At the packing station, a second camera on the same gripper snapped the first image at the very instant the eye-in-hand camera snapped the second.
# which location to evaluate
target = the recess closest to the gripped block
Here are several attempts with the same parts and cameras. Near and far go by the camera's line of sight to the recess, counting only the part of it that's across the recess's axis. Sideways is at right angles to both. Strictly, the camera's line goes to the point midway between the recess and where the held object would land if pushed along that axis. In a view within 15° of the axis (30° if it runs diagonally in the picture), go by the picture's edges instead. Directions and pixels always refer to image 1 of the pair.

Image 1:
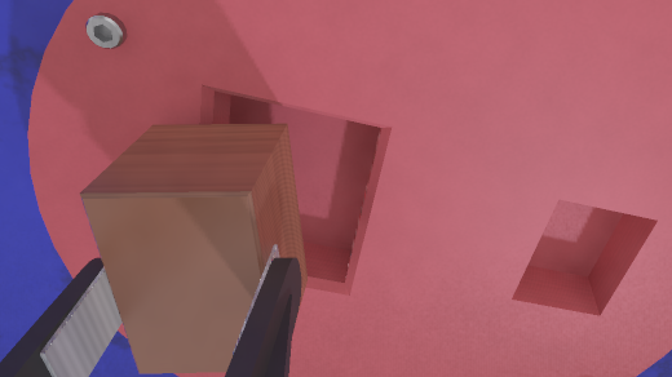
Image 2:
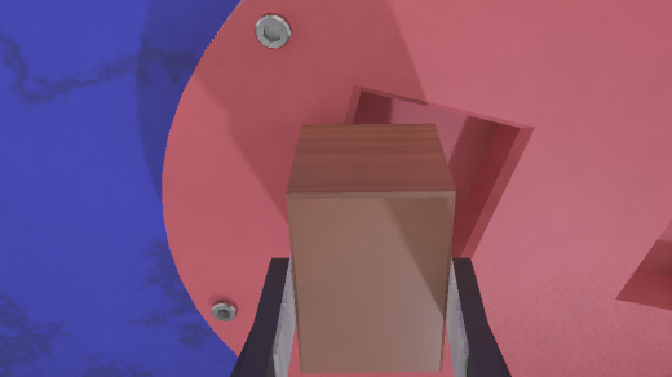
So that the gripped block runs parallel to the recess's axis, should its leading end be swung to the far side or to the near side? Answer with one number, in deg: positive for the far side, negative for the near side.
-6
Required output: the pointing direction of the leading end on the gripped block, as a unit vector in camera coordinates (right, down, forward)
[-0.02, -0.43, 0.90]
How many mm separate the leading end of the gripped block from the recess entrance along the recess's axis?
3.5 mm

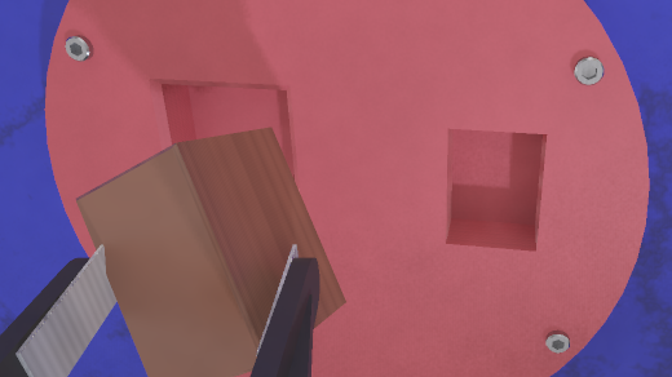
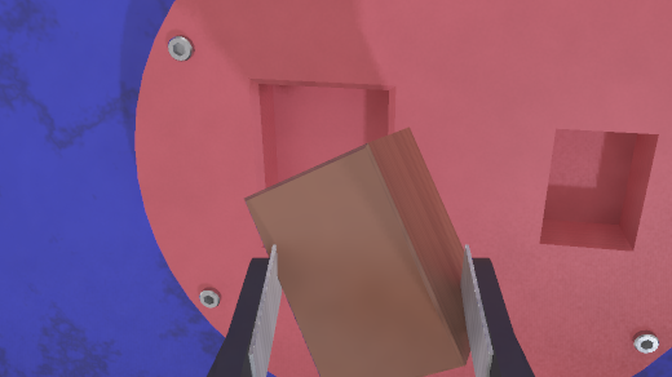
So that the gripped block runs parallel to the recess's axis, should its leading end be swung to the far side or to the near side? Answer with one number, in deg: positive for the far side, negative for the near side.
-1
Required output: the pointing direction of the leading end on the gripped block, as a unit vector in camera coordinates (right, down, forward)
[0.33, -0.11, 0.94]
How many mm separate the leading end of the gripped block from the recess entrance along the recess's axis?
28.8 mm

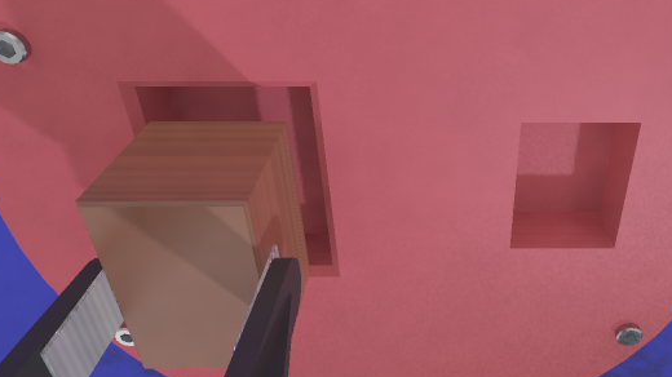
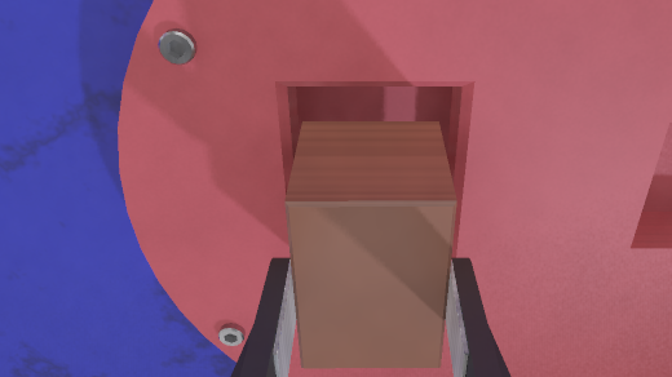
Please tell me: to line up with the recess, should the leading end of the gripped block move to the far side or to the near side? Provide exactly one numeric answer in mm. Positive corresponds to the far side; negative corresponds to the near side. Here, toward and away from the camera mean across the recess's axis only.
-2.4
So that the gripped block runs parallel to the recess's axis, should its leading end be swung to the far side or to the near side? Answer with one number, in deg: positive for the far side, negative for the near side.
0
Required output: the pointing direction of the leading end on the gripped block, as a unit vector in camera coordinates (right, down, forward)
[0.00, -0.50, 0.87]
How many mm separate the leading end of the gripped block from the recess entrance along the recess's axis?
0.8 mm

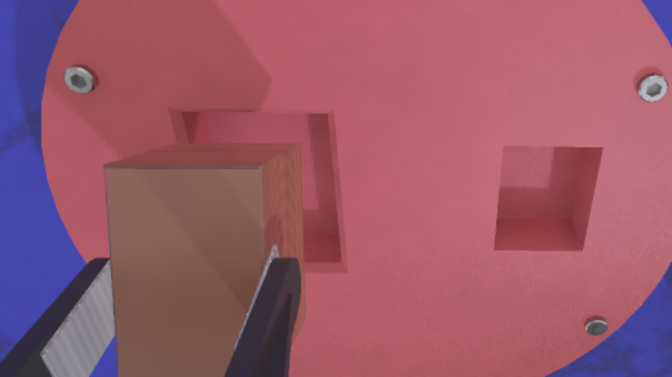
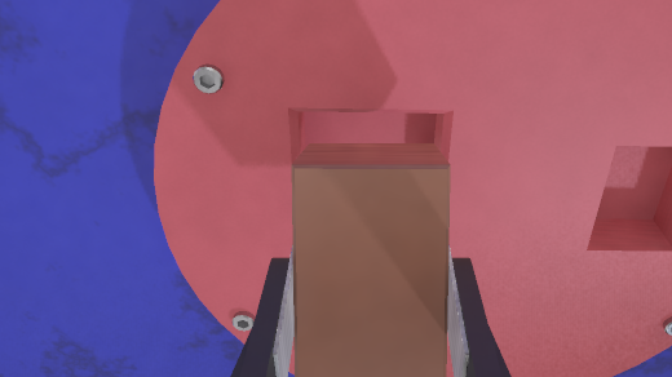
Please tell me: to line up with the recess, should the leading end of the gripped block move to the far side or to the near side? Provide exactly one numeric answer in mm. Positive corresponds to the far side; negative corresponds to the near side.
+4.4
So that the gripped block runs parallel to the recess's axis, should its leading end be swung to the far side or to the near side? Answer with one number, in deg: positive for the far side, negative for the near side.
-21
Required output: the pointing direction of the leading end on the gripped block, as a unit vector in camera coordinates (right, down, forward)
[0.01, -0.12, 0.99]
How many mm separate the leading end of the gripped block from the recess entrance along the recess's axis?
18.9 mm

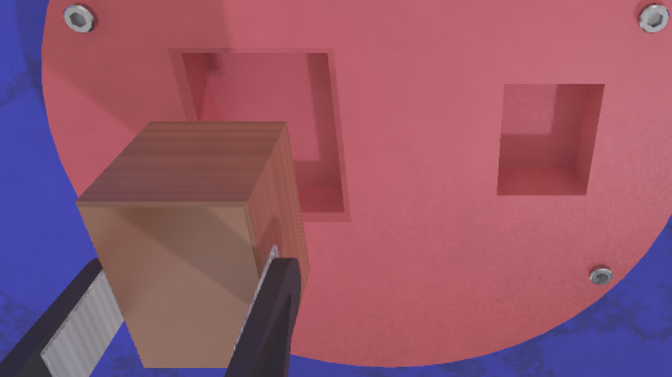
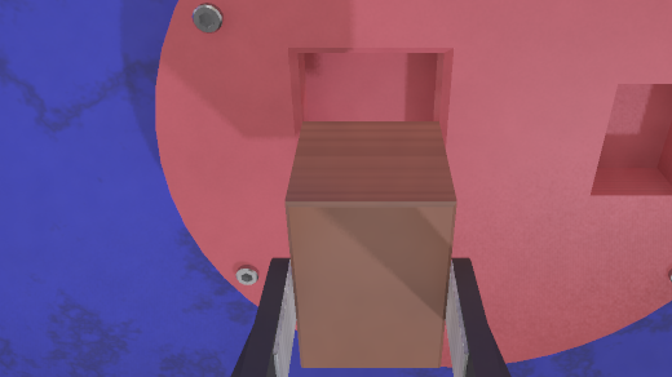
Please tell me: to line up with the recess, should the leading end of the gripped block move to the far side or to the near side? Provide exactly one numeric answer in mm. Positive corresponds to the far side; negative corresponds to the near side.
0.0
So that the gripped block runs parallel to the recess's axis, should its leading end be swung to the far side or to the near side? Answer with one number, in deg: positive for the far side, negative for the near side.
0
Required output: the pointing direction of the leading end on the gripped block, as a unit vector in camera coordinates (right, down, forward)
[0.00, -0.50, 0.87]
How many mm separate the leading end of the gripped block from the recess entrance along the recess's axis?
24.7 mm

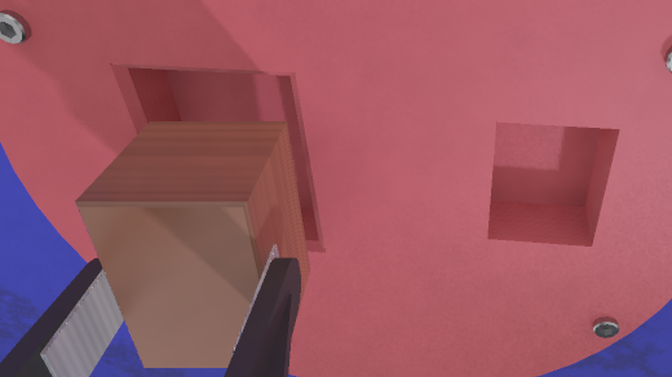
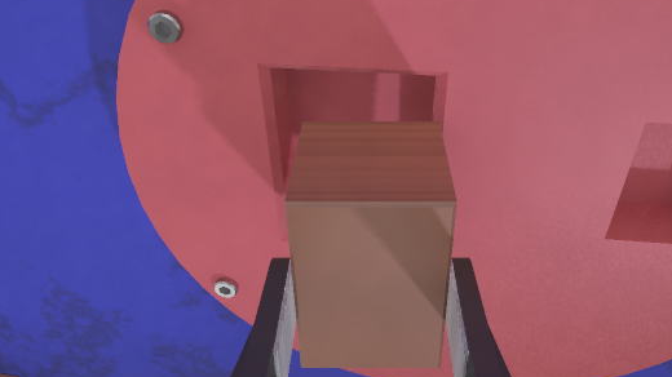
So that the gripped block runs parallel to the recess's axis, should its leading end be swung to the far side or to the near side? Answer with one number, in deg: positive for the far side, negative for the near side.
-7
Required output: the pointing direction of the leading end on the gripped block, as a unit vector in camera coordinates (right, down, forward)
[0.00, -0.50, 0.87]
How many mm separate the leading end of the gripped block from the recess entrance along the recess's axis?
7.9 mm
